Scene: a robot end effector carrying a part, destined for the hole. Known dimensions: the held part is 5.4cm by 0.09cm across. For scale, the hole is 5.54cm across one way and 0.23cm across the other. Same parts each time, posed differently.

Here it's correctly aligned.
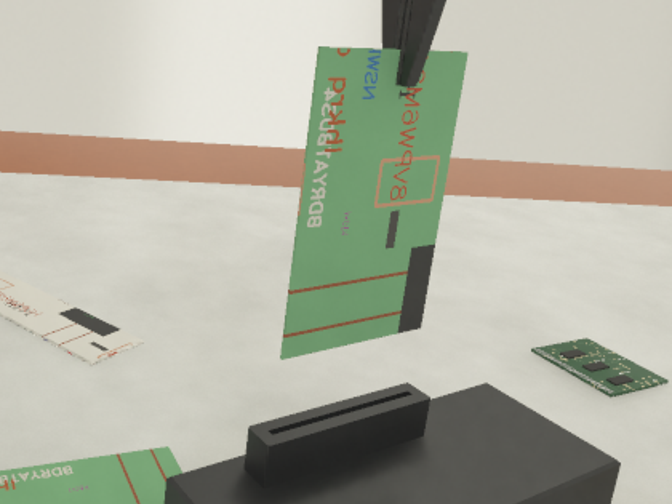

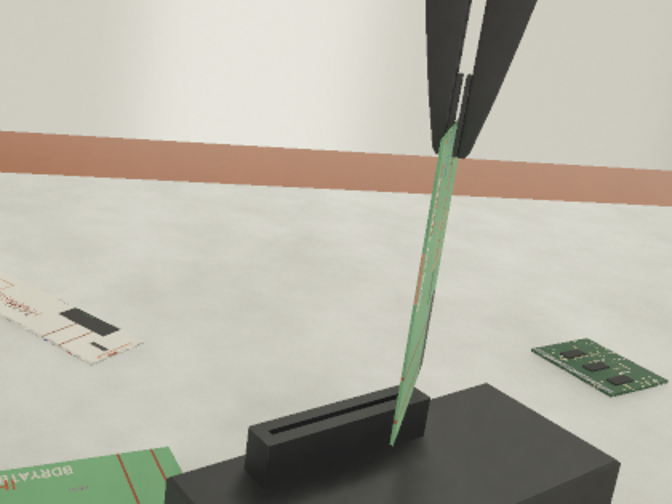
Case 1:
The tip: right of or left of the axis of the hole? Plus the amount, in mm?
17.9 mm right
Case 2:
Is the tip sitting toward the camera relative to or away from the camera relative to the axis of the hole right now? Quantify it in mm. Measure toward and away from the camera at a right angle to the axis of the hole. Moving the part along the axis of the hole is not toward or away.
8.0 mm away
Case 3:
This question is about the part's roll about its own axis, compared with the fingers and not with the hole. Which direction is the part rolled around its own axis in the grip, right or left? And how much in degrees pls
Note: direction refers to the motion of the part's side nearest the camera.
0°

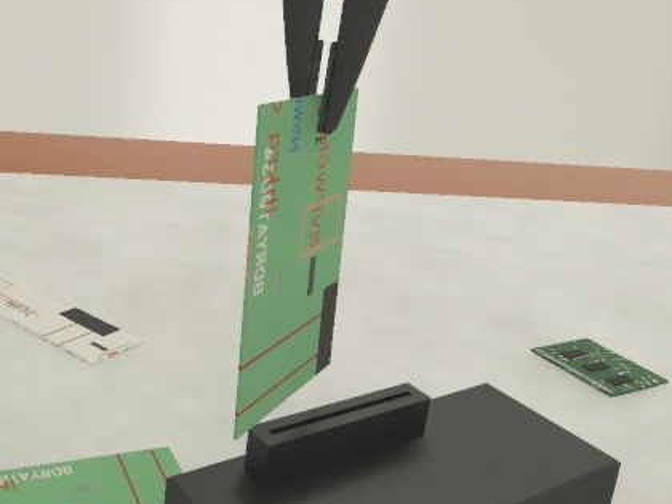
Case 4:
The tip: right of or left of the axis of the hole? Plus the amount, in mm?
17.1 mm left
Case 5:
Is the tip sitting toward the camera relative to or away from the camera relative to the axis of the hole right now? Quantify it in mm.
16.4 mm toward
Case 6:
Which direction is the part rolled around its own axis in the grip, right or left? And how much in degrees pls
18° left

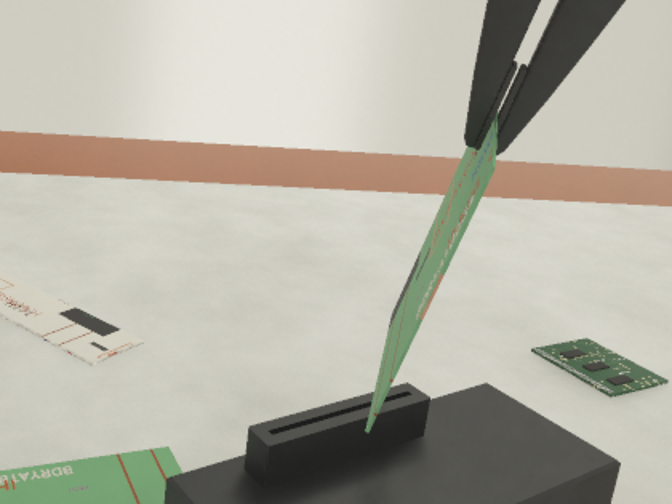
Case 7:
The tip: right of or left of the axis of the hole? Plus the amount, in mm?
8.7 mm right
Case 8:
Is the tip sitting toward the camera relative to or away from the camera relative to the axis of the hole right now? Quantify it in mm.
3.5 mm away
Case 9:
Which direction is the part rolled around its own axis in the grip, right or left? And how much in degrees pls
0°

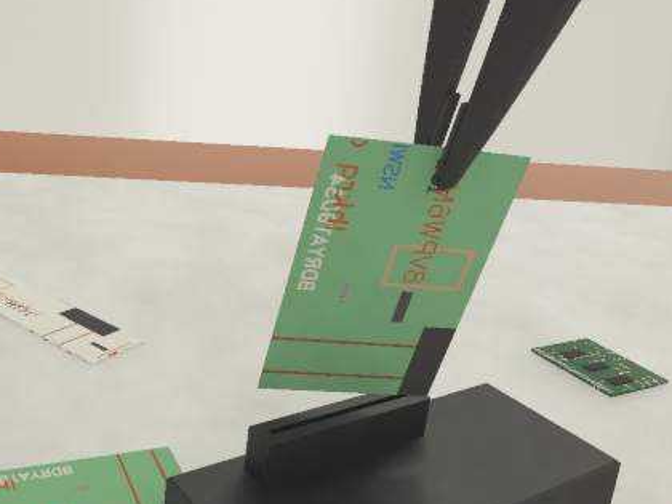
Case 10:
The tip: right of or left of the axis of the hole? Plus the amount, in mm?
1.1 mm left
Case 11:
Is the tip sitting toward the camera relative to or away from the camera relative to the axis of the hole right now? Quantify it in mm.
2.5 mm away
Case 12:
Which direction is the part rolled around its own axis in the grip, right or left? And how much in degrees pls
30° left

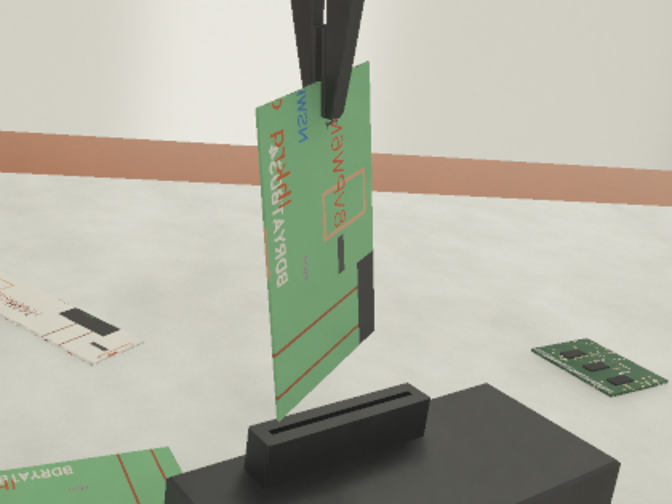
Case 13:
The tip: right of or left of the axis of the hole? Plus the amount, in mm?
5.9 mm left
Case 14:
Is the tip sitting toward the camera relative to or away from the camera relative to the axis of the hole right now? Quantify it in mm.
6.0 mm toward
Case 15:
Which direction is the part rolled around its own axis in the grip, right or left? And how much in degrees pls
20° right

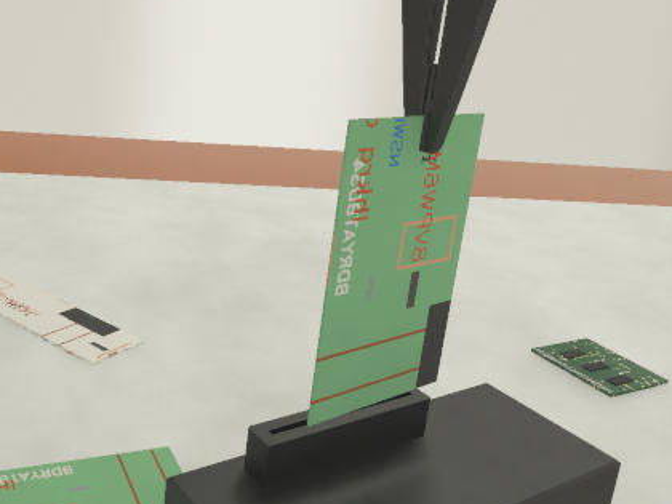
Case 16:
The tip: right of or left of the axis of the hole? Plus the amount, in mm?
8.7 mm right
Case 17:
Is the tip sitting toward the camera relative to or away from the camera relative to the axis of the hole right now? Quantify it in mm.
1.7 mm toward
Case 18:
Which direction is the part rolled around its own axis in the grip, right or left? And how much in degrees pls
0°

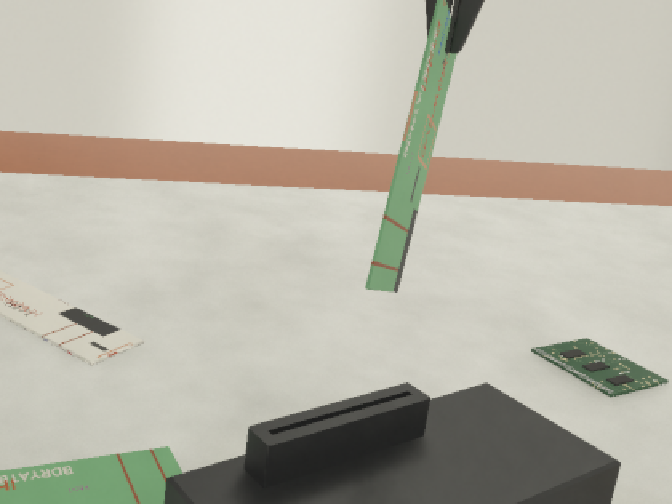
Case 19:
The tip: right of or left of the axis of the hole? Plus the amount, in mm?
5.9 mm right
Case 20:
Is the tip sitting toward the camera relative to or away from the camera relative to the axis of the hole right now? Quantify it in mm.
12.3 mm away
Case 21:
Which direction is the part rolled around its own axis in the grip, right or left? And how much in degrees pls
0°
